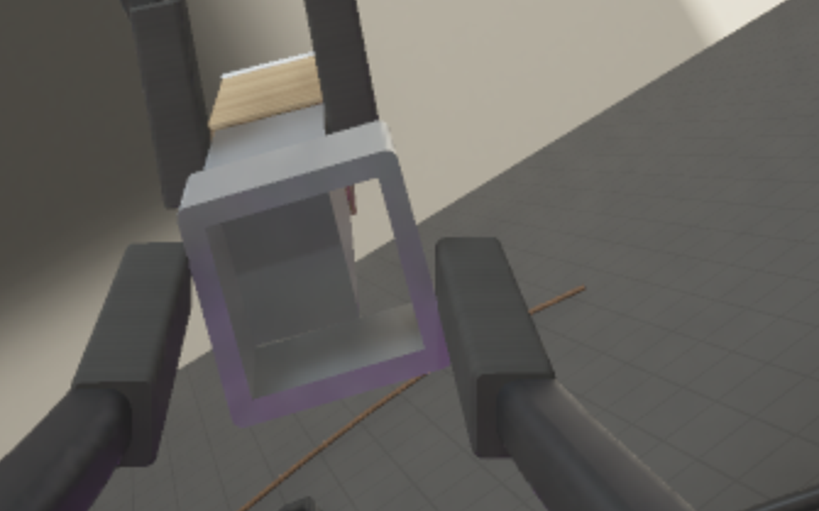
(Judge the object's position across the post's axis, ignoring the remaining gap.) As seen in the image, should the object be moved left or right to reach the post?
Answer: Left
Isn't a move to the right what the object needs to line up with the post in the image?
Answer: No
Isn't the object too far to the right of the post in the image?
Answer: Yes
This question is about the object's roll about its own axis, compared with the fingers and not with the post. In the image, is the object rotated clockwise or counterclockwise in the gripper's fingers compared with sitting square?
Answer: counterclockwise
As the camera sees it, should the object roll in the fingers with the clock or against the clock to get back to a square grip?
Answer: with the clock
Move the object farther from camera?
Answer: Yes
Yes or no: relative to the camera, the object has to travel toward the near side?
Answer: No
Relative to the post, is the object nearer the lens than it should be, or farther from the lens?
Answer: Nearer
